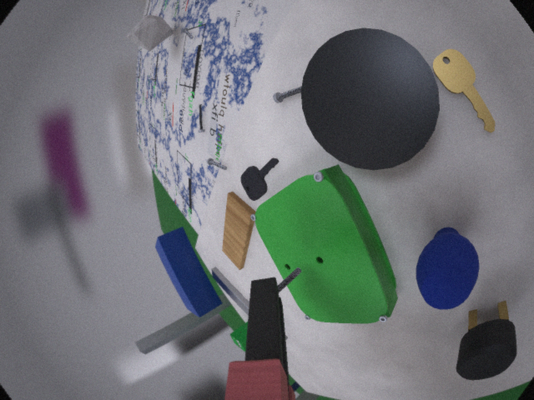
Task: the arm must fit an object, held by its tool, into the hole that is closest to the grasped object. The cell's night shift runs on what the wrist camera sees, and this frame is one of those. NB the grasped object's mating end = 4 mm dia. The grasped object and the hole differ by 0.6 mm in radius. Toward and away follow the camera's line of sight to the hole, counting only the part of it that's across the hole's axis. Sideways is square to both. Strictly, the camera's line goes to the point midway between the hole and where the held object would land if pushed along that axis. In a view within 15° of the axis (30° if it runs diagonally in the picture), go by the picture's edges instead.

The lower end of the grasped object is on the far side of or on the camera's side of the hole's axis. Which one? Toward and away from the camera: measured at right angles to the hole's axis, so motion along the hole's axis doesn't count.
far side
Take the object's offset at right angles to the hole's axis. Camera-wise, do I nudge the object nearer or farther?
nearer
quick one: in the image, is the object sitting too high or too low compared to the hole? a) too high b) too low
a
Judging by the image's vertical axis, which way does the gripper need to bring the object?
Down
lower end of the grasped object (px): (299, 269)
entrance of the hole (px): (319, 261)
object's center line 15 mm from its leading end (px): (283, 284)
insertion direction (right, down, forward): [0.71, -0.31, 0.64]
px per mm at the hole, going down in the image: 1.6
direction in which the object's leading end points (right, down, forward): [0.70, -0.38, 0.60]
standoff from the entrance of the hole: 11 mm
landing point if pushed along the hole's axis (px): (309, 260)
